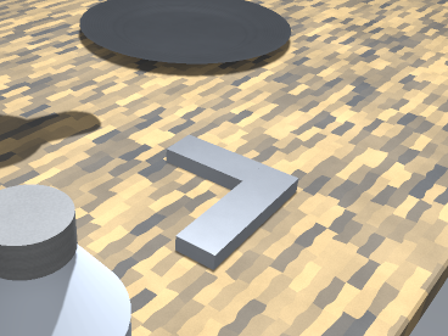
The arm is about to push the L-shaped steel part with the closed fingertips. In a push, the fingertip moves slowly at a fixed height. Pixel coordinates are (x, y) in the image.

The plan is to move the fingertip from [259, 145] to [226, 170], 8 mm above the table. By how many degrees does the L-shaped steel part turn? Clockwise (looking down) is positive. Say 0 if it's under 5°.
-9
